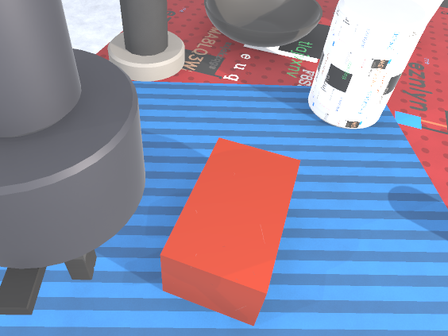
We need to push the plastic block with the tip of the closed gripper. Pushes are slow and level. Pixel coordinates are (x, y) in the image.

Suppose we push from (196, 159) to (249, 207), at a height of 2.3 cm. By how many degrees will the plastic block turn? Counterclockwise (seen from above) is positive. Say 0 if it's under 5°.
-32
